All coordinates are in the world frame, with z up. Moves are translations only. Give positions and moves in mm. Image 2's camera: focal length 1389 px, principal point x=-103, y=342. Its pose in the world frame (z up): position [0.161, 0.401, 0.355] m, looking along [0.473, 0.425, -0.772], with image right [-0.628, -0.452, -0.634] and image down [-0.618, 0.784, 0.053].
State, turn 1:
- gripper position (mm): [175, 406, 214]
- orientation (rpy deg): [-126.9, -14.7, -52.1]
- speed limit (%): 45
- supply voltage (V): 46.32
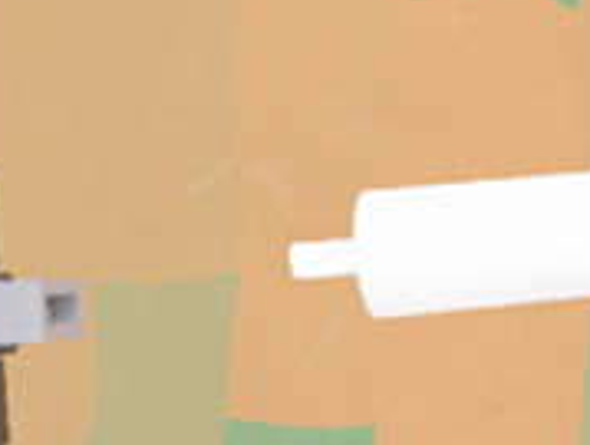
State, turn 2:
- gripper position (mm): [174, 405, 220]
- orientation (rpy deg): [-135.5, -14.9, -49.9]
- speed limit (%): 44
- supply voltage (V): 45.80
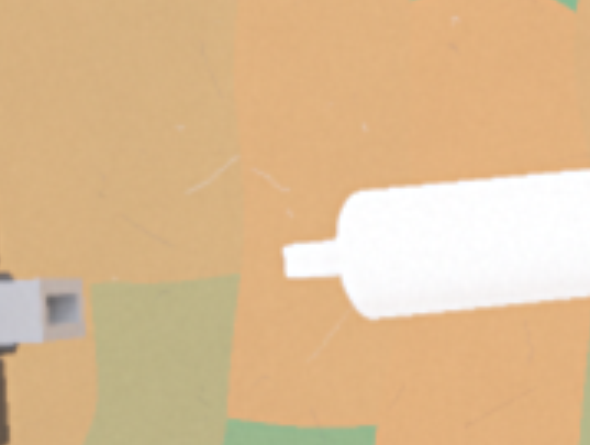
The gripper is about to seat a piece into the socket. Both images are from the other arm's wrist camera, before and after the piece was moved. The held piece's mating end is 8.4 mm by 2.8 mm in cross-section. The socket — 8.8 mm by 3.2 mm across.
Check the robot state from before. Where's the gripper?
[174, 405, 220]
